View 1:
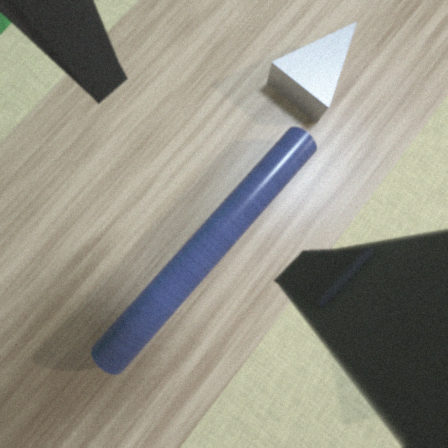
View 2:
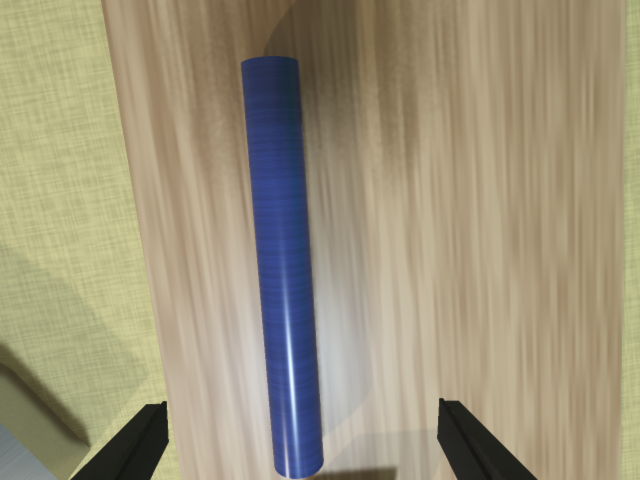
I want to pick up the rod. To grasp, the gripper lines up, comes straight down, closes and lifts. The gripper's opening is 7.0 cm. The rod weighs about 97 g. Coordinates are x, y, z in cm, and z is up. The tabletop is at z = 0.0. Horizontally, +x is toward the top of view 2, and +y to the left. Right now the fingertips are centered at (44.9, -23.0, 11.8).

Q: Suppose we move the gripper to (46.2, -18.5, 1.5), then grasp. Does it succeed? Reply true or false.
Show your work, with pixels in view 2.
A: Open fingertips: (135, 277) and (282, 276)
Their height above the table: 1.5 cm
Way in: a finger hits the rod at (283, 270).
Answer: false
